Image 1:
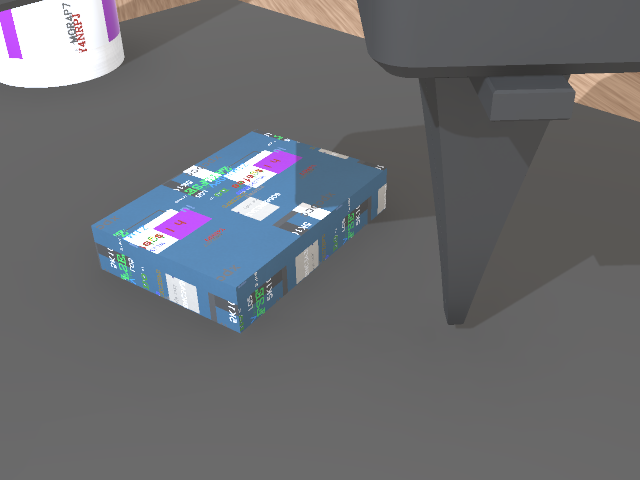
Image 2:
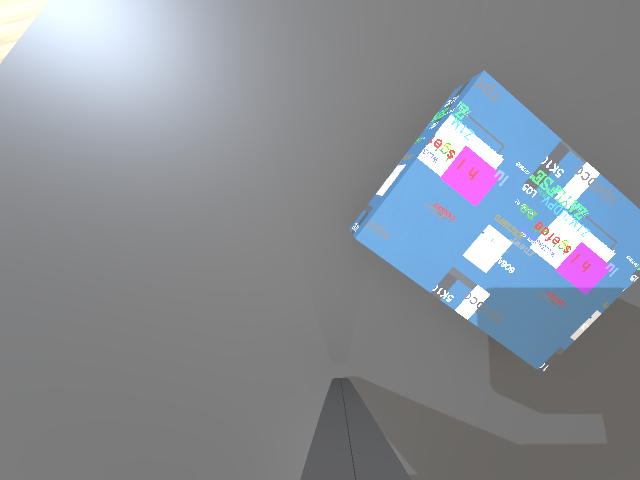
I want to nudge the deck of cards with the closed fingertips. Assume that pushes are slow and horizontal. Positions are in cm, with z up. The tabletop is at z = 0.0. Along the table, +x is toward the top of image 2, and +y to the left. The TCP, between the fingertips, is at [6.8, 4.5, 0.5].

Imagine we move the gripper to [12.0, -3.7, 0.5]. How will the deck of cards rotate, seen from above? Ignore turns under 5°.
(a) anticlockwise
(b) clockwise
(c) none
a

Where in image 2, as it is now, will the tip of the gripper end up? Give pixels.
[565, 254]

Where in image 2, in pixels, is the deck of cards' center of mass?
[500, 234]

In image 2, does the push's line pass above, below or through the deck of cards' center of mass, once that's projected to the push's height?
Below it

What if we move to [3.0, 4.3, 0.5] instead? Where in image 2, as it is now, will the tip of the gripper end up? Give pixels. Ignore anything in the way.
[342, 457]
